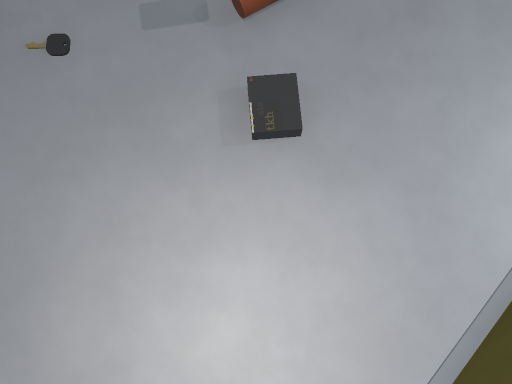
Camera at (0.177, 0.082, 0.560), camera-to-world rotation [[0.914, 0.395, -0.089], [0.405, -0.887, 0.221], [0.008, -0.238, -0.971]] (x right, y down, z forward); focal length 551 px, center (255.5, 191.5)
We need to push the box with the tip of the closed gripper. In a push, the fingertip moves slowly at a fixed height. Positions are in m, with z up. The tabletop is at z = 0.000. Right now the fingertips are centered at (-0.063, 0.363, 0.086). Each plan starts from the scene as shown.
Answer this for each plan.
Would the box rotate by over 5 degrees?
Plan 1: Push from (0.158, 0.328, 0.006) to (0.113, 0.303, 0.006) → No.
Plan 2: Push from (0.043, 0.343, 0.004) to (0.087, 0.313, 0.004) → No.
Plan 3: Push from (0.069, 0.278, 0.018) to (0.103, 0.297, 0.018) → No.
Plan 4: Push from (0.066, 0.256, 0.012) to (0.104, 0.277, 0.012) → Yes.
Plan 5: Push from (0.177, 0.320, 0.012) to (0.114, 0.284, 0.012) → Yes.
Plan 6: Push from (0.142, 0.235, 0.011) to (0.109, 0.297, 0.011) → No.
